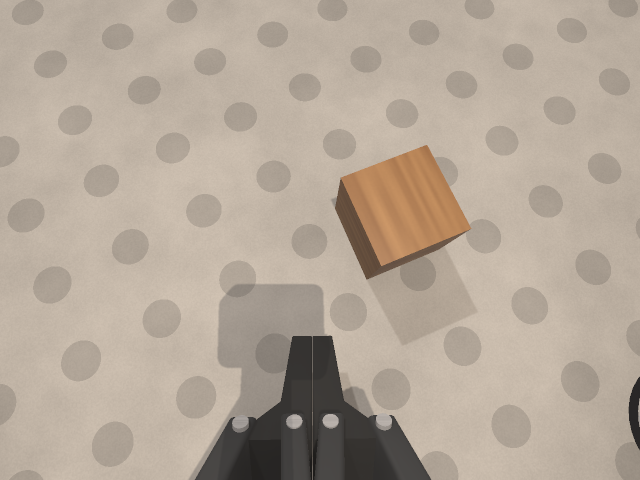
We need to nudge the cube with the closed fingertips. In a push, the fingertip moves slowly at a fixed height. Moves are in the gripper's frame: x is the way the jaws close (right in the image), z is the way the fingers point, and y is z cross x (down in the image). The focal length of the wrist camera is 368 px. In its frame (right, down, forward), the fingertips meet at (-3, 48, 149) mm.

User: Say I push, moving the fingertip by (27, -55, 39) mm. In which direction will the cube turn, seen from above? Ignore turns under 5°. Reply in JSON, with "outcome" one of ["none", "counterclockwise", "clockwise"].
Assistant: {"outcome": "clockwise"}

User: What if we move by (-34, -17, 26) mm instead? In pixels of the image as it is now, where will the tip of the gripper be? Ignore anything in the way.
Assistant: (237, 292)

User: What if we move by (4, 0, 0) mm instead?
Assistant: (322, 359)

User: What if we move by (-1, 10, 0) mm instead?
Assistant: (310, 379)

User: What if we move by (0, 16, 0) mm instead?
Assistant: (312, 389)

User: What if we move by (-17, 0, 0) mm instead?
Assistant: (269, 359)

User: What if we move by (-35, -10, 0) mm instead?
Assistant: (223, 338)

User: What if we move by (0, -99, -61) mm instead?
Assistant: (311, 101)
